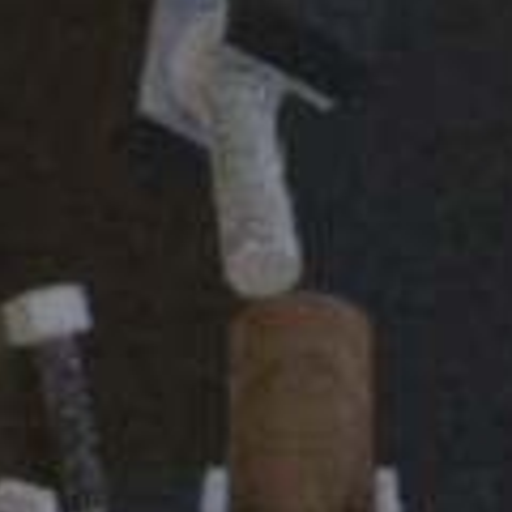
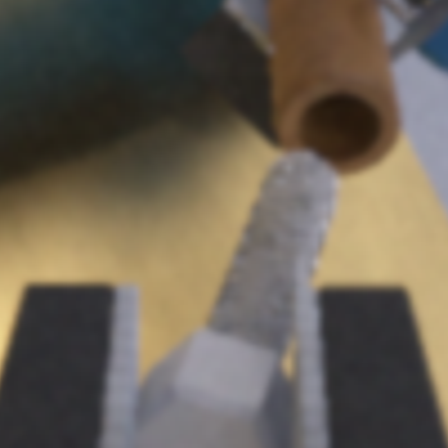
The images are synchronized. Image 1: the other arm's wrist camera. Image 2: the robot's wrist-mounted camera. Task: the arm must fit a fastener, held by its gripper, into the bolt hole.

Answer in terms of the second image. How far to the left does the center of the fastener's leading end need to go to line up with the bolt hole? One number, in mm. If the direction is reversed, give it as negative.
-5
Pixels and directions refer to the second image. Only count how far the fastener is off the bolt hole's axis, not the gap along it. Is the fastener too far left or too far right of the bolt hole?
left
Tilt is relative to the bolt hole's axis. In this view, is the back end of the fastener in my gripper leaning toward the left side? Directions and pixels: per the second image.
Yes
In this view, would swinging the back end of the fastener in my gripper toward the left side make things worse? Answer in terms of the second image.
Yes
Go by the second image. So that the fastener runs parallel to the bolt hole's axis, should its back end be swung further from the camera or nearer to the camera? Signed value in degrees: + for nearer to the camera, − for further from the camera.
-5
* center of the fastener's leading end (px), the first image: (263, 271)
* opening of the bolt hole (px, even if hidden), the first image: (300, 324)
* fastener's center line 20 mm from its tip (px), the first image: (243, 147)
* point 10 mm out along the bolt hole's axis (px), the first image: (300, 237)
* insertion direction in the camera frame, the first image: [0.00, 0.73, -0.68]
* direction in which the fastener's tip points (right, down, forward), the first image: [0.13, 0.53, -0.83]
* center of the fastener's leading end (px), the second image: (302, 184)
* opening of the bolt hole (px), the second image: (339, 128)
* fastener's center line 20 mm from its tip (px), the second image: (257, 310)
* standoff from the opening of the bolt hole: 7 mm
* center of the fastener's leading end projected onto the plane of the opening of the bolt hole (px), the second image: (298, 139)
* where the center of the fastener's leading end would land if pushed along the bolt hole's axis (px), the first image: (262, 337)
